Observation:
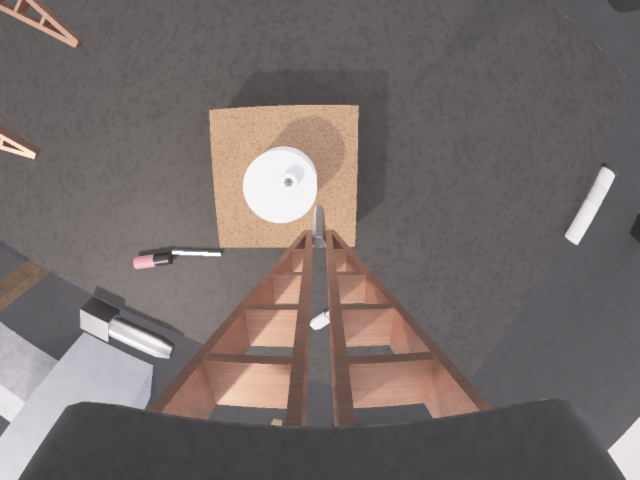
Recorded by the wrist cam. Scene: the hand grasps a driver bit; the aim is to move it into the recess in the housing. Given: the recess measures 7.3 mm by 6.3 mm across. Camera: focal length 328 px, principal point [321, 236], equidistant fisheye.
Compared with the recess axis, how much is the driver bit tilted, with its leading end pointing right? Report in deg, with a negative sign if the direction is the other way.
1
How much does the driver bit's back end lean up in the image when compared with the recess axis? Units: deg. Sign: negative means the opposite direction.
1
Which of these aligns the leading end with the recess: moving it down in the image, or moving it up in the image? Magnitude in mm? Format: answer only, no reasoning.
10 mm up
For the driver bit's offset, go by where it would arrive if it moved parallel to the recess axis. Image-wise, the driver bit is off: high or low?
Low
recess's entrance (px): [288, 182]
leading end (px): [319, 209]
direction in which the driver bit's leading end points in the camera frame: [-0.01, -0.33, 0.94]
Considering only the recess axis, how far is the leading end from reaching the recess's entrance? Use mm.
Unclear from nearly end-on: probably 31 to 56 mm. A side view would settle it.
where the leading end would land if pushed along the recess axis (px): [318, 195]
